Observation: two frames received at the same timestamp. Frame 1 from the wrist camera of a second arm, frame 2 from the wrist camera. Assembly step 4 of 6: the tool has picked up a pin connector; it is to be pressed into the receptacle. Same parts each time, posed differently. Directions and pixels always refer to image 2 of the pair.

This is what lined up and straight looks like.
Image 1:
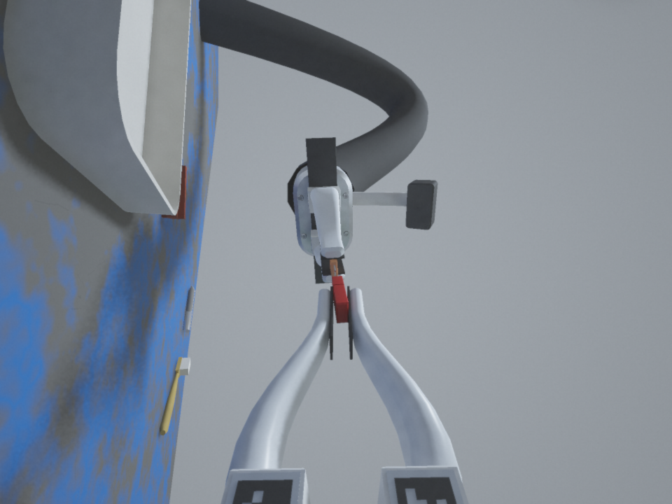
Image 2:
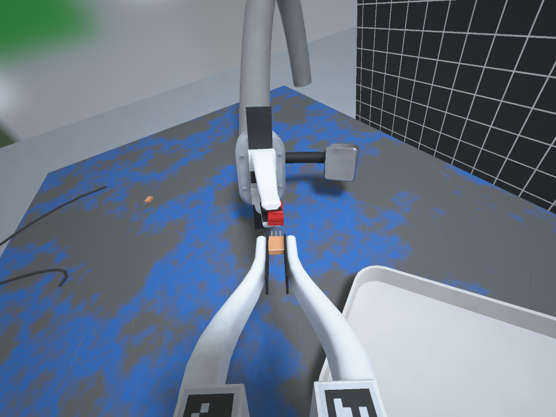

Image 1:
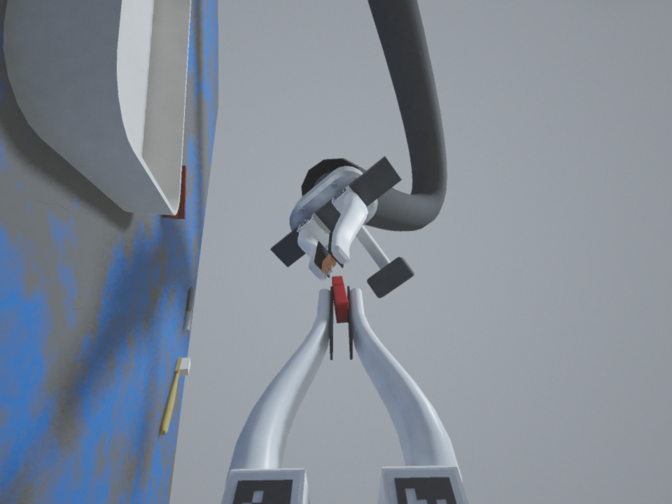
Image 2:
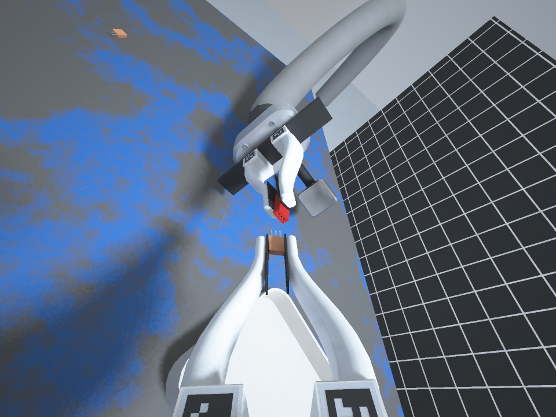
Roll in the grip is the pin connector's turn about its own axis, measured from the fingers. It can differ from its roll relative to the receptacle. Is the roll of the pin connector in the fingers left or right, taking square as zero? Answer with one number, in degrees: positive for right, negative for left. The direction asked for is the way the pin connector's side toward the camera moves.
12
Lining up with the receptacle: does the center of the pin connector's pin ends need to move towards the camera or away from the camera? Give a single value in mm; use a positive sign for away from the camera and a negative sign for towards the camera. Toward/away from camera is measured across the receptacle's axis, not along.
-2.4
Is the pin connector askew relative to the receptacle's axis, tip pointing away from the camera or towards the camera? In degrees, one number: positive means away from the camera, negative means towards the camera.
1
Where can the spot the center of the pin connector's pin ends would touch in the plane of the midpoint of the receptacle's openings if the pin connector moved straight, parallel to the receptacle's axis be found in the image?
(276, 219)

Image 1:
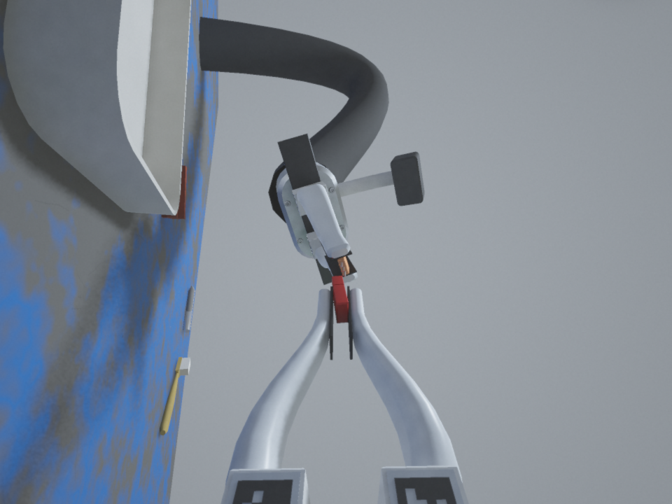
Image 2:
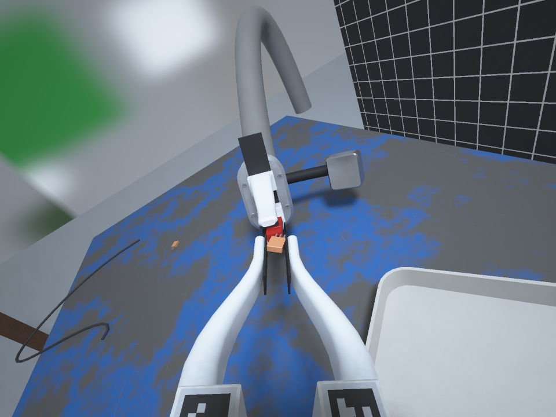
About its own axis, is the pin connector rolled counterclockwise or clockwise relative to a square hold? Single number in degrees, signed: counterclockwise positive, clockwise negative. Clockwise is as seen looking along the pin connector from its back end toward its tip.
-4
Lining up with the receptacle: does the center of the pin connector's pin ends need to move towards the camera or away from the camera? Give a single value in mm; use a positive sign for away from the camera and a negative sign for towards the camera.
4.7
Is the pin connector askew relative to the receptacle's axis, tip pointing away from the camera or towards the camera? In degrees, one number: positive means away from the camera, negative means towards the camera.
4
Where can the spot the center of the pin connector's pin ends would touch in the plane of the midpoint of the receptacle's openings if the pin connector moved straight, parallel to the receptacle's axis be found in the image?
(281, 230)

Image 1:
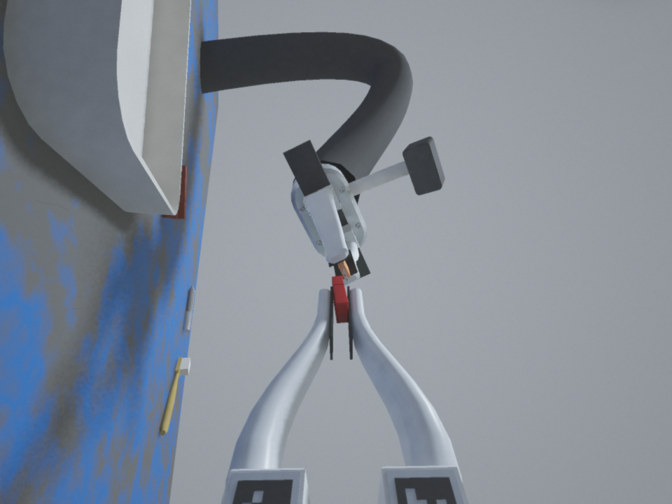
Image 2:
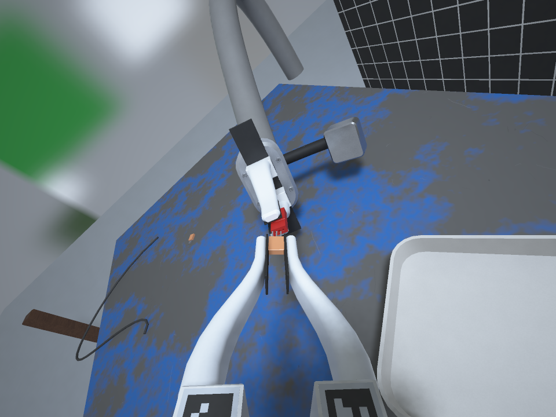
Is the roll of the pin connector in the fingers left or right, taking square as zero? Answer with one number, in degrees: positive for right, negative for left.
0
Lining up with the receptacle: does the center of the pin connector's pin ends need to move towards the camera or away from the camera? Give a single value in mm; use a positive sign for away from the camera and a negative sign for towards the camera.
4.7
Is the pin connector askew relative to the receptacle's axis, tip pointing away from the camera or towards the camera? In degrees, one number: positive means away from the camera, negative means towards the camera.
0
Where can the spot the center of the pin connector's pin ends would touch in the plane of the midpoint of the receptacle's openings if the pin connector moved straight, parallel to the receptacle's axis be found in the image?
(276, 225)

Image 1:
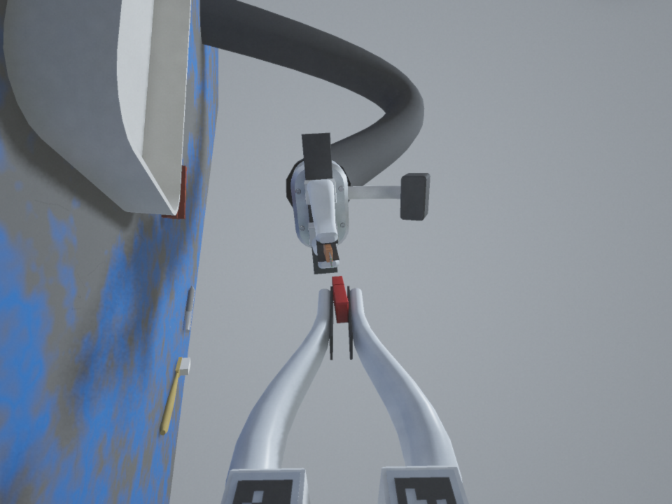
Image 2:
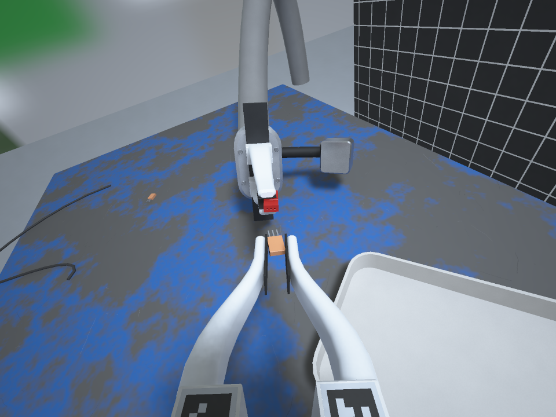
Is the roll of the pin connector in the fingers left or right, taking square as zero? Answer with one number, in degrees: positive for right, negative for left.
0
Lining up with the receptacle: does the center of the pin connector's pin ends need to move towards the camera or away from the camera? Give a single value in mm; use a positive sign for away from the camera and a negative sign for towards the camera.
-0.9
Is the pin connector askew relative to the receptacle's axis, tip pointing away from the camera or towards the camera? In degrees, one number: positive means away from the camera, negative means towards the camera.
-5
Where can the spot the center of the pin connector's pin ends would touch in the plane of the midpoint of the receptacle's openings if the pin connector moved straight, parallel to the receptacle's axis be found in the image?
(272, 209)

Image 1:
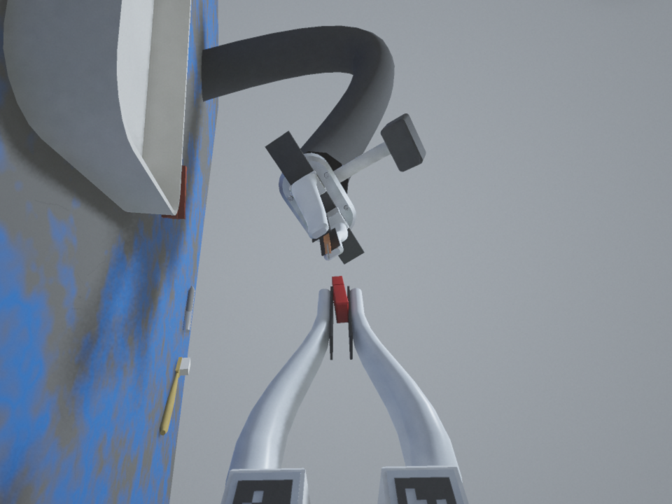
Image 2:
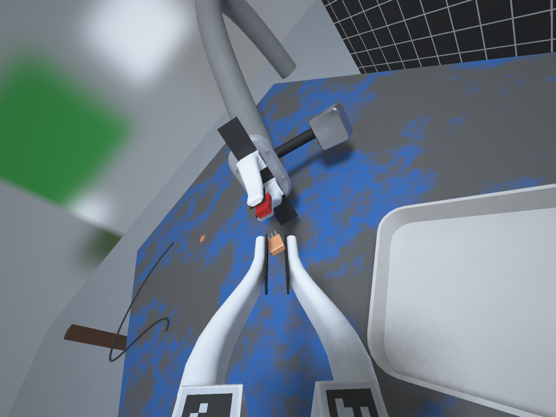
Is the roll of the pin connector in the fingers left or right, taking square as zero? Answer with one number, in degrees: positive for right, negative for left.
-26
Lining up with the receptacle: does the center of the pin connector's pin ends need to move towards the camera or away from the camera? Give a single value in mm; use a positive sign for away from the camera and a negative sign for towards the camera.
0.8
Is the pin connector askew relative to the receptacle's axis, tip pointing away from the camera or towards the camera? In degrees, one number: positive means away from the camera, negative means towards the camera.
7
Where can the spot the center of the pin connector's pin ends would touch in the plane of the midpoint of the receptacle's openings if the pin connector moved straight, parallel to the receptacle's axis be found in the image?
(271, 212)
